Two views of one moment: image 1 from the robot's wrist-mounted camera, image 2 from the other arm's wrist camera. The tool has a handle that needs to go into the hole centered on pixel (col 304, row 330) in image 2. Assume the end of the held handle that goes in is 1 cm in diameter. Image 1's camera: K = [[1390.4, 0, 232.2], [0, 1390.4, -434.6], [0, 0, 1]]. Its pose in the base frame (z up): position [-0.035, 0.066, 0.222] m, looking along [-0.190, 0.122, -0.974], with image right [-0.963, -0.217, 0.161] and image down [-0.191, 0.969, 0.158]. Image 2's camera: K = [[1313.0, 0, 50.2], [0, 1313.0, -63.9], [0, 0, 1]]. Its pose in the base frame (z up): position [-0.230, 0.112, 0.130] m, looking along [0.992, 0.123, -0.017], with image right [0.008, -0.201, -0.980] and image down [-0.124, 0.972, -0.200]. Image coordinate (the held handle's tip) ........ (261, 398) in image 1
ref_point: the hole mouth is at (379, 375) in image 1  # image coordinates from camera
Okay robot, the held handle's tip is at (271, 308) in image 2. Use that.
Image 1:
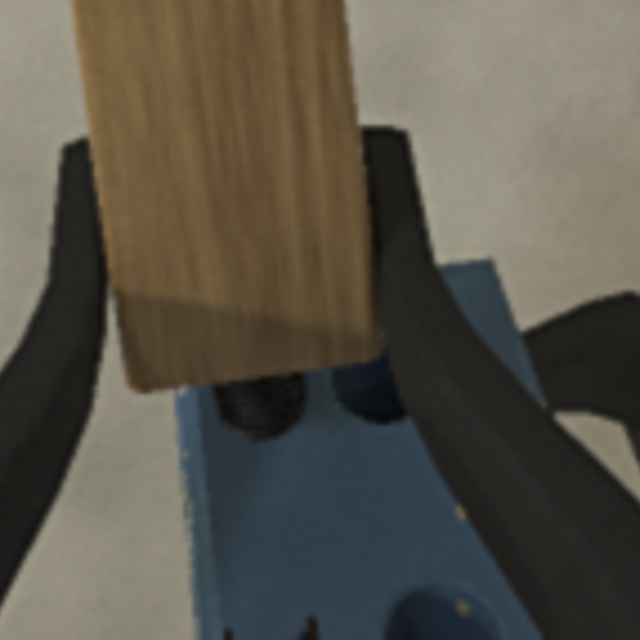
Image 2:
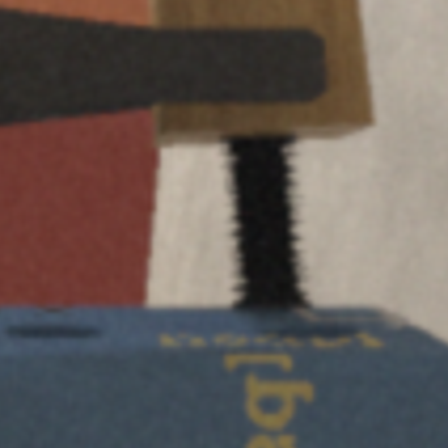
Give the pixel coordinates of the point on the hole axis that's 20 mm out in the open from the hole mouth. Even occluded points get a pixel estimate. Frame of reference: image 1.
(382, 233)
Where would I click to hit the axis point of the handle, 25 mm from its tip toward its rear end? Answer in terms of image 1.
(239, 228)
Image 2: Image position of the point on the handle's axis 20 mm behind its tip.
(257, 136)
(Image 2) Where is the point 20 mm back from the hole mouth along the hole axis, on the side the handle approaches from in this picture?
(299, 142)
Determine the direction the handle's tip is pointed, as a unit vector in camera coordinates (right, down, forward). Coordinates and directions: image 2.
[0.05, 0.97, -0.22]
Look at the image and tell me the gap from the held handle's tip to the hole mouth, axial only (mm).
0.6
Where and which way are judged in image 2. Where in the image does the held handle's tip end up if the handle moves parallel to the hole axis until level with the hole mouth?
(271, 313)
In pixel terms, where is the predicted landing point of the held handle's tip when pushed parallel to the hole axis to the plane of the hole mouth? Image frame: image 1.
(261, 402)
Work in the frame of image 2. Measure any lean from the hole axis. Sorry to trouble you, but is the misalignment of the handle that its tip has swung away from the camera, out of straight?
No
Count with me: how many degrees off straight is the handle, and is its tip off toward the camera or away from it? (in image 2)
4.1 degrees, toward the camera.
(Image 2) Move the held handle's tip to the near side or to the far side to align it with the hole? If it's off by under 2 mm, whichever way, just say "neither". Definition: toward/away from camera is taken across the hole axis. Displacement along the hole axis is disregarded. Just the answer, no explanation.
near side
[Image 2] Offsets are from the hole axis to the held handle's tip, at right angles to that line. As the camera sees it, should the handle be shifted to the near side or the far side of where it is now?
the near side
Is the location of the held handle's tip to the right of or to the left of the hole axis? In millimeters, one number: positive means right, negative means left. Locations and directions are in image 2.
-3.6
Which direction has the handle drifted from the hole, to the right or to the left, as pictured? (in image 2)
It has drifted to the left.
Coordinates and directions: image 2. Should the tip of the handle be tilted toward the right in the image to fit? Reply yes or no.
no
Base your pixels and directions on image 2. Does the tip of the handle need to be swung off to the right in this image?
No.
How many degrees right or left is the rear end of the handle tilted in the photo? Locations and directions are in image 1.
4.0° left.
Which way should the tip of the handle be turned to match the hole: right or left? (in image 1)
Left
